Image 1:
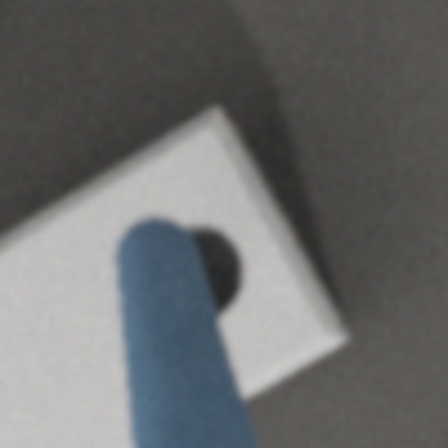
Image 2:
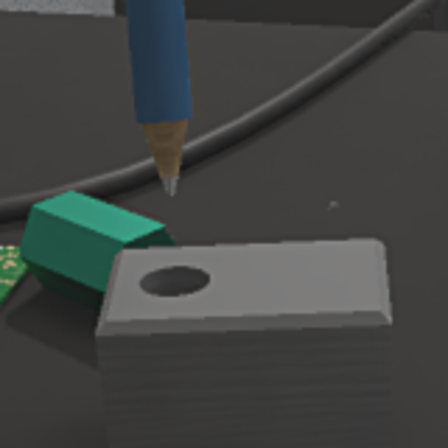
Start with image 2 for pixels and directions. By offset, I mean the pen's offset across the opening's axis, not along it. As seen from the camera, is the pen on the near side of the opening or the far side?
near
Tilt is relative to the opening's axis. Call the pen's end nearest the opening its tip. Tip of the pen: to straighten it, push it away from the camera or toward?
Away
